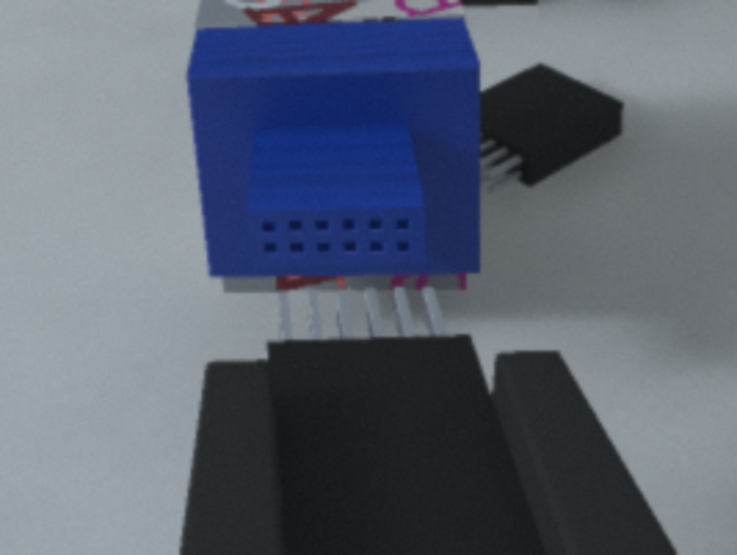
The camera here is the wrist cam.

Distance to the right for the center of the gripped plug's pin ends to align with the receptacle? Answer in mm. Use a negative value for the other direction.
-1
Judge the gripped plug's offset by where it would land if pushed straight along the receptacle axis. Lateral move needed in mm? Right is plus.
-1 mm
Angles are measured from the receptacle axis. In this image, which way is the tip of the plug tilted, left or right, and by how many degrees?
Left, 5 degrees
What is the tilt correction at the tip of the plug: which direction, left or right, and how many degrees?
Right, 5°
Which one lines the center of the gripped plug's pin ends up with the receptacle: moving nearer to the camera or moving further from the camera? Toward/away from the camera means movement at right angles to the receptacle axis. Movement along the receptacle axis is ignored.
nearer
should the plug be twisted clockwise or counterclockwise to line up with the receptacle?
counterclockwise
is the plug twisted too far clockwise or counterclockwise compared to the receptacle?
clockwise
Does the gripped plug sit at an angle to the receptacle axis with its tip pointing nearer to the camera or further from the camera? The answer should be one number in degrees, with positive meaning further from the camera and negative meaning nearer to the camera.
-1
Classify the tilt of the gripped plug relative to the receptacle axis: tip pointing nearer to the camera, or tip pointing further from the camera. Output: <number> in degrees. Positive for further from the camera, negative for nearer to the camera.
-1
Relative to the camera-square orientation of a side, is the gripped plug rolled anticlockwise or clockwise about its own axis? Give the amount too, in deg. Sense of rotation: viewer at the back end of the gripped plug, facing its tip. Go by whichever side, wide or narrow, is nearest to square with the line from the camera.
10° clockwise
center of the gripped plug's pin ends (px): [355, 304]
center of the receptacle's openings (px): [336, 237]
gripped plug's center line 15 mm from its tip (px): [387, 464]
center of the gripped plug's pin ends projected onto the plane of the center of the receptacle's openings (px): [350, 243]
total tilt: 5°
